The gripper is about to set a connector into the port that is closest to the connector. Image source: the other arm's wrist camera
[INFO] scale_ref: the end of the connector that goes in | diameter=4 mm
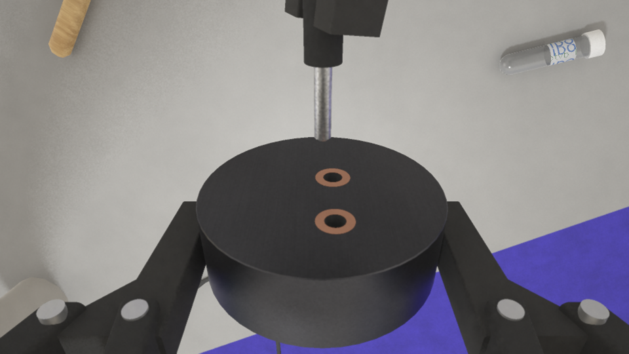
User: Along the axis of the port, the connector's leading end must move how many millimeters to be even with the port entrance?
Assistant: 10.5 mm

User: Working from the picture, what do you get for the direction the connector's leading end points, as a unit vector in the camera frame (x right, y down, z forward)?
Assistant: [0.00, 0.85, 0.53]

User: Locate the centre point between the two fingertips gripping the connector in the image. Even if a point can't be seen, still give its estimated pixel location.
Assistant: [328, 23]

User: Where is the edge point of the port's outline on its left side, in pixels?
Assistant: [323, 177]

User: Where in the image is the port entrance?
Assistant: [332, 177]

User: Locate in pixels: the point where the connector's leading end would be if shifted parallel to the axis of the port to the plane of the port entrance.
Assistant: [322, 177]

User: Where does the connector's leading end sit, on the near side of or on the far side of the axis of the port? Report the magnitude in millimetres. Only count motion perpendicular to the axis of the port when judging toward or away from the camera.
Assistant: far side, 0.1 mm

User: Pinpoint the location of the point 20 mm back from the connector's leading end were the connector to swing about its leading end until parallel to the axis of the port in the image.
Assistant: [323, 52]

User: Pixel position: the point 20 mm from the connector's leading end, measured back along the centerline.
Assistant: [323, 52]

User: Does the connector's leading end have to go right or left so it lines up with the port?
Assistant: right

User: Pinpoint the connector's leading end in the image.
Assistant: [322, 138]

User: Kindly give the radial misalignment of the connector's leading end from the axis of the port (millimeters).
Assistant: 2.6 mm
